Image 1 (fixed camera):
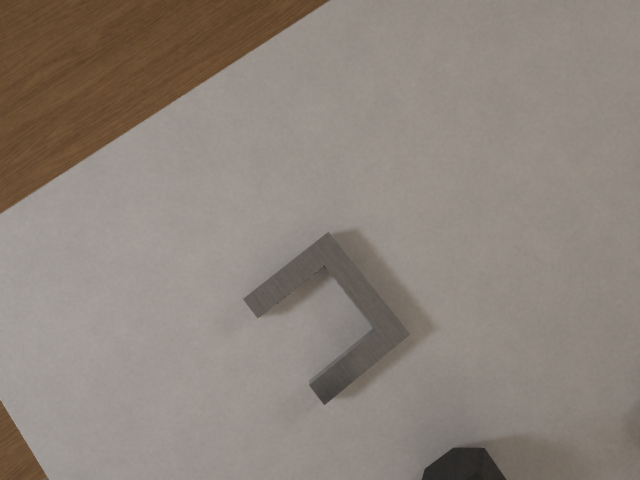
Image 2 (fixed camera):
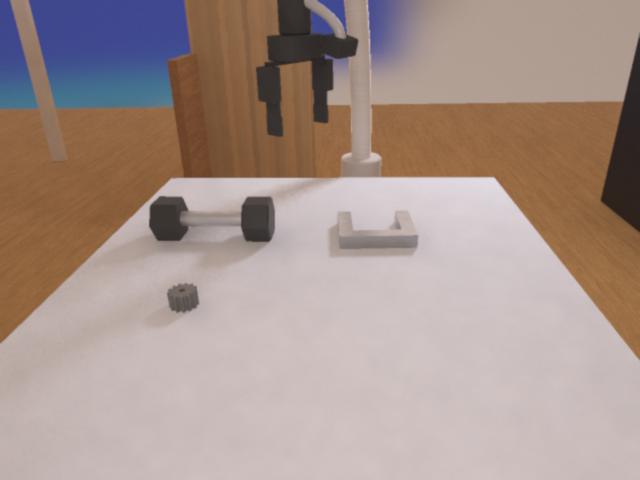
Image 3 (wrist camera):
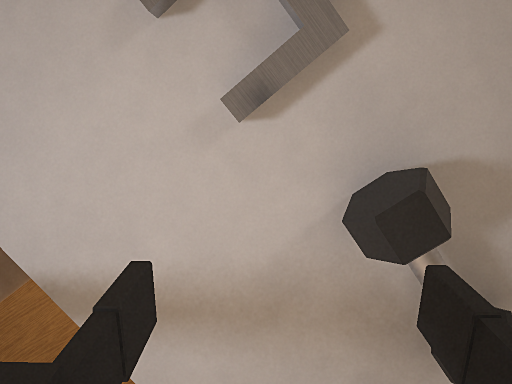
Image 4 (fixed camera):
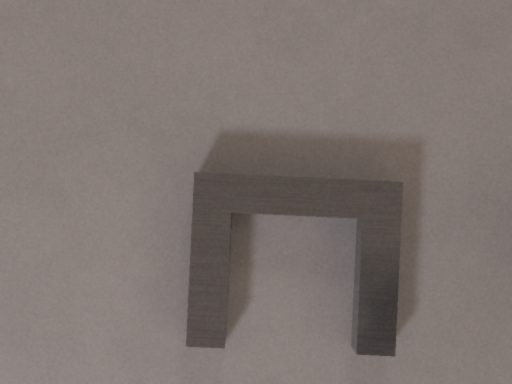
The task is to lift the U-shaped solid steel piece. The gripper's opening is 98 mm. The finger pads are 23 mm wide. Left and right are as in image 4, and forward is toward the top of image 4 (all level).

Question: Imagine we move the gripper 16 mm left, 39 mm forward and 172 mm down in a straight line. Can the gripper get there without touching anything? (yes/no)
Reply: no
